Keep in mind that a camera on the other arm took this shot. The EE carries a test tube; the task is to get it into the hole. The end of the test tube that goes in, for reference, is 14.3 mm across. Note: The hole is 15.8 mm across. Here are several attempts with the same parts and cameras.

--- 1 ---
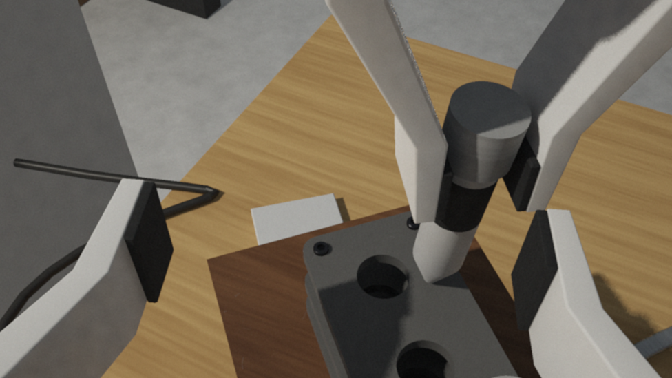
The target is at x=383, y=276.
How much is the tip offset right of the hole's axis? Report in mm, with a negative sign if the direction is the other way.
+13.7

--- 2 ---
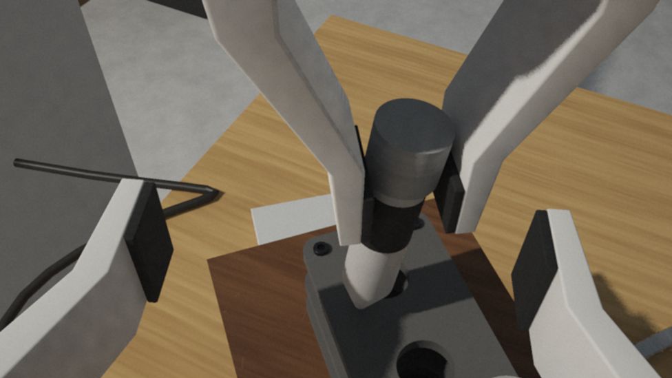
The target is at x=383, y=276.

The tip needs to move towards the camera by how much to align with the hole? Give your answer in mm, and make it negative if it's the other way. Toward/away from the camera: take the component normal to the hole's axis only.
-11.0

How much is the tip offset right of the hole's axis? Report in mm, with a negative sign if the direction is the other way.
-5.9

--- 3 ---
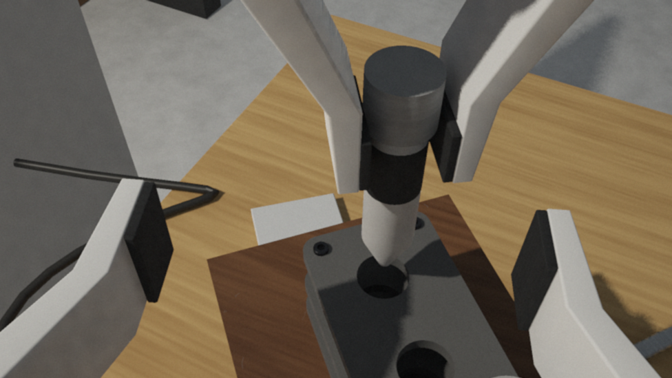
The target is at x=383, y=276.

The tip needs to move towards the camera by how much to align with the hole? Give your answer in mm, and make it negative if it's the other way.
0.0

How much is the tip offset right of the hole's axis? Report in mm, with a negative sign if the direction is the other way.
0.0

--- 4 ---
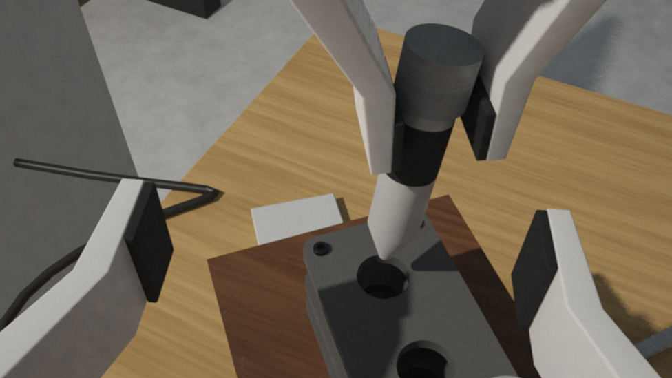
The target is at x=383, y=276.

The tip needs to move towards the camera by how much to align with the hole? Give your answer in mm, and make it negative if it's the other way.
0.0

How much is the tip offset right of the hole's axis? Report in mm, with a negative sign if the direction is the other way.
-0.1

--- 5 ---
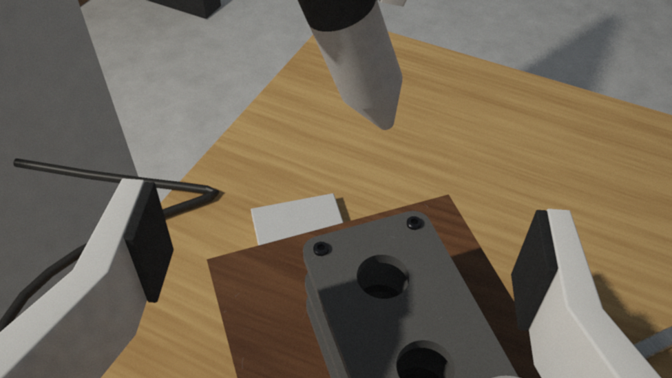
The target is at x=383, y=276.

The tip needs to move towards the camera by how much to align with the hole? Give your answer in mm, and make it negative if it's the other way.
+4.7

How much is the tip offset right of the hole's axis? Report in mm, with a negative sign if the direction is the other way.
-2.9

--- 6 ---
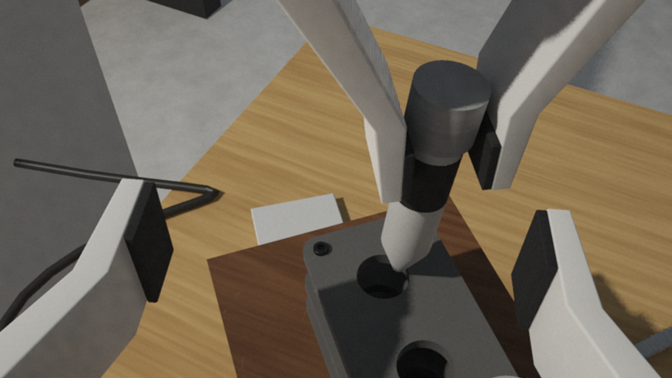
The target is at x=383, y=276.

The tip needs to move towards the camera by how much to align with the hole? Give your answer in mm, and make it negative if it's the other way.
+2.2

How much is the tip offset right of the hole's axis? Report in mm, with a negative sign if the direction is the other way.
+4.2

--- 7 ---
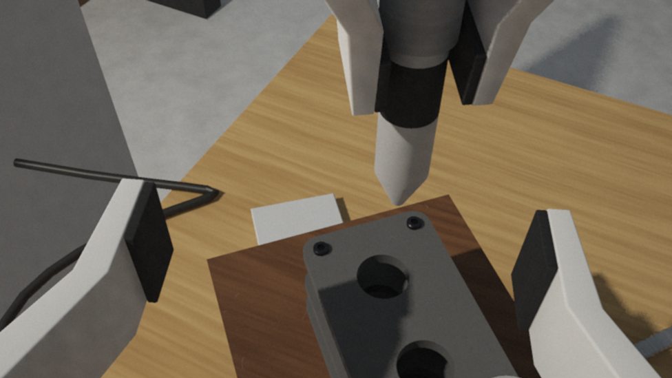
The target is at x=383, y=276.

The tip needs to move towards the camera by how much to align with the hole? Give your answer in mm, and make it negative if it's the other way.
+8.1

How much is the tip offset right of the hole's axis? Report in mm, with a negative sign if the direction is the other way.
+1.7

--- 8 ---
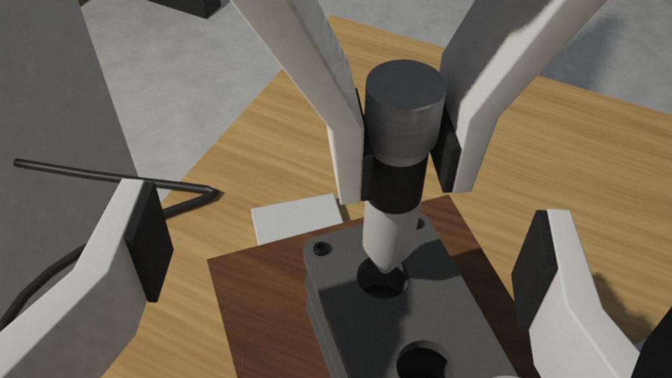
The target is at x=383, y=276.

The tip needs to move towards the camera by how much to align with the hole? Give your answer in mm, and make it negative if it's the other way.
+0.2

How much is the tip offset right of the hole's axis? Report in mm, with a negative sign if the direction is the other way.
+0.4
